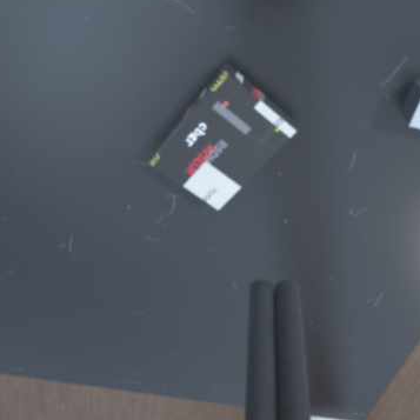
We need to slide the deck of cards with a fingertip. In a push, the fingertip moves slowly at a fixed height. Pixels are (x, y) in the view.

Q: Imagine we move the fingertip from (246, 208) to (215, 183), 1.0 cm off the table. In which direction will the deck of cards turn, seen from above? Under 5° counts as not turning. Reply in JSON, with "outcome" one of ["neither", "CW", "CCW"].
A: {"outcome": "CW"}
